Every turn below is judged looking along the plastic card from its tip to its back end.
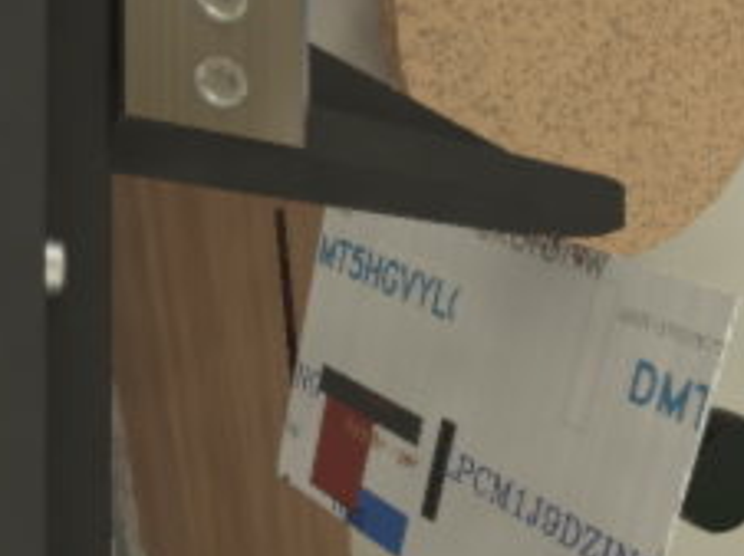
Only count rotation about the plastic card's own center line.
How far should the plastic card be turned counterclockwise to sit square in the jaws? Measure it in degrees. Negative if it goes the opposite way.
0.8
